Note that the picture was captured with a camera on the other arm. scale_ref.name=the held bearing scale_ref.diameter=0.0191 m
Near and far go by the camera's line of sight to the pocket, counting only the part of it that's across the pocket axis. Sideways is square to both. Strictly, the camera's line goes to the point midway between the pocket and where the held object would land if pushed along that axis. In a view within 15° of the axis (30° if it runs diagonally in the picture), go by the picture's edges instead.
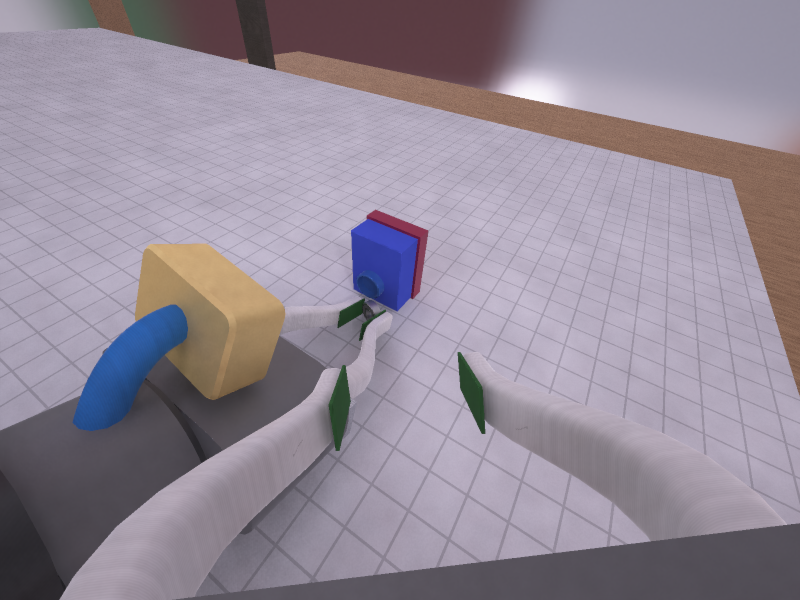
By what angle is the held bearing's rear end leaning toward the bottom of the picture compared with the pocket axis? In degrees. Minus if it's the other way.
-16

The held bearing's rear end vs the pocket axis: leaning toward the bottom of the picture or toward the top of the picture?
Up

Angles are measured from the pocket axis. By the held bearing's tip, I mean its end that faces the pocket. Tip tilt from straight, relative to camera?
9° toward the camera.

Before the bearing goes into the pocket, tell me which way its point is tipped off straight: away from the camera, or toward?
Toward

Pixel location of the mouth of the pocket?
(367, 287)

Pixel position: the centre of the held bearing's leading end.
(374, 311)

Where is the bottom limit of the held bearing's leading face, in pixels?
(380, 322)

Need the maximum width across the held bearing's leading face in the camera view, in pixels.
25

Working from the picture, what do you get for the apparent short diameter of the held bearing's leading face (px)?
11

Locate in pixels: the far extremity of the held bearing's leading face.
(371, 314)

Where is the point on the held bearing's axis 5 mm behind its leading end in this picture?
(369, 313)

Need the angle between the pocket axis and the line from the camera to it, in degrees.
54

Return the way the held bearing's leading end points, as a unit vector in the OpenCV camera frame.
[0.77, -0.40, 0.50]

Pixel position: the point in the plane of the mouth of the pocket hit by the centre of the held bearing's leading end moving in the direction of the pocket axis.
(381, 304)
